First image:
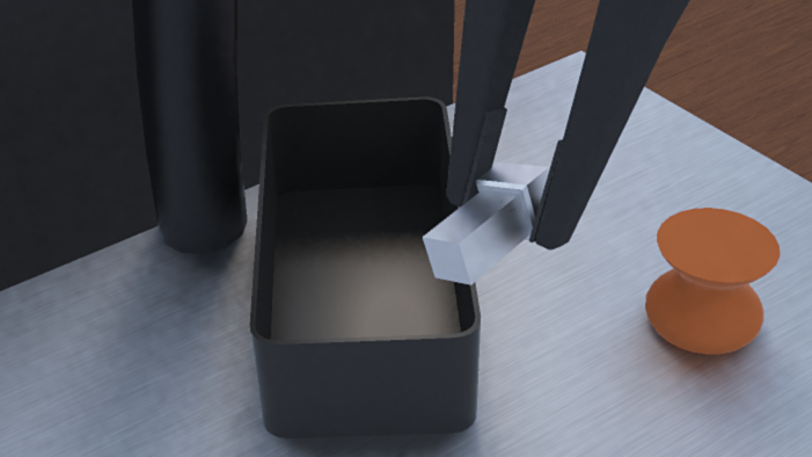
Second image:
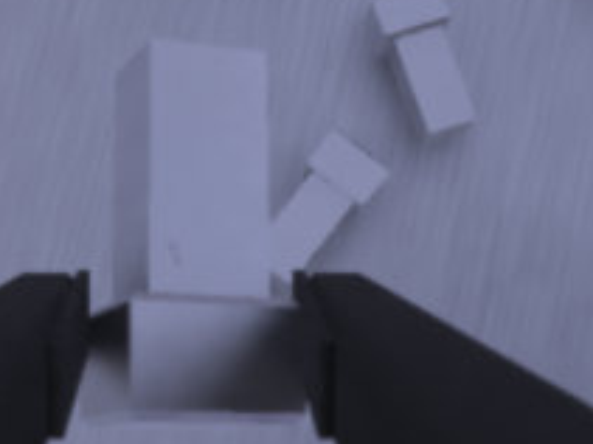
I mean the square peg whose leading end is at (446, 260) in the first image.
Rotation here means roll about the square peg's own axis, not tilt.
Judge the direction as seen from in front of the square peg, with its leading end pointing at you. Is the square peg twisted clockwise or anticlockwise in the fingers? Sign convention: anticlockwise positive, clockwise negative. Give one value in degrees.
+20
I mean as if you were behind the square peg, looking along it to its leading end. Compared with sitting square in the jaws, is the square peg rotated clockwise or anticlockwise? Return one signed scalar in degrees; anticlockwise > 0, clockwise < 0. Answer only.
-20
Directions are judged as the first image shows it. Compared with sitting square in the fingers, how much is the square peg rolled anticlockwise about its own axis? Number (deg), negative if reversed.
+20
